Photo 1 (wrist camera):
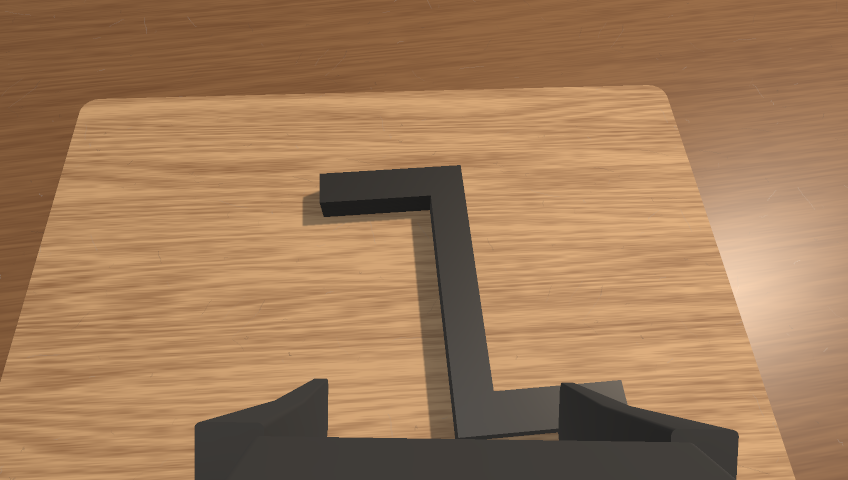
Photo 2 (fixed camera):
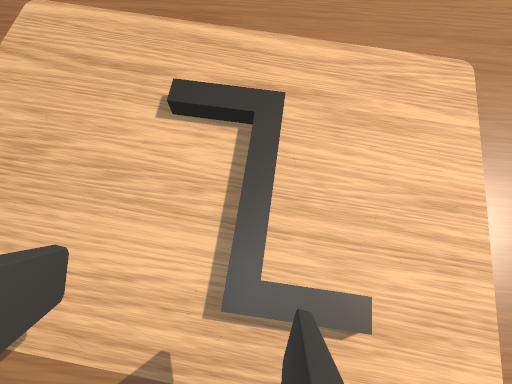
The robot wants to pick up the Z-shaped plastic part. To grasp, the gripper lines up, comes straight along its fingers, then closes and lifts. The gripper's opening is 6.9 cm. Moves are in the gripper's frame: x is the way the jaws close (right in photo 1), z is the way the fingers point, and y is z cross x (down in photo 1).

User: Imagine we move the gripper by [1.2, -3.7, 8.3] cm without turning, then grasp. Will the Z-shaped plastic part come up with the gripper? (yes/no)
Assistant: yes

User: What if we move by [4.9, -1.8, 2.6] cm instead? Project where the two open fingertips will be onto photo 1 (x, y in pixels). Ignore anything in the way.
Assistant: [483, 332] and [681, 335]

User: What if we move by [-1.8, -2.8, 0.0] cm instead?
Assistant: [269, 312] and [503, 316]
